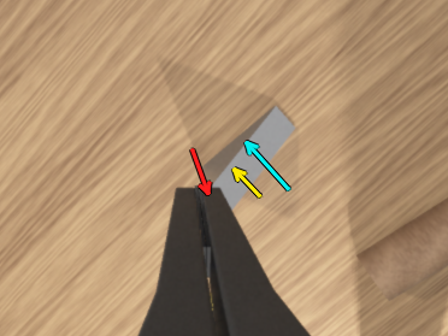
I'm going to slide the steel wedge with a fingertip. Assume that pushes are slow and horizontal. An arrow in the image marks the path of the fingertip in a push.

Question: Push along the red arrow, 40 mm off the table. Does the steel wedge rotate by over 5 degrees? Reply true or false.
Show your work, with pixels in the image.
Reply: The push goes from [192, 150] to [208, 193].
In the image, it goes mostly down.
The center of mass is at [239, 163]. Projected to the push's height, it's at [244, 176].
The push's line passes left of the center of mass.
Pushing down, left of the center of mass, turns it counterclockwise.
Answer: true
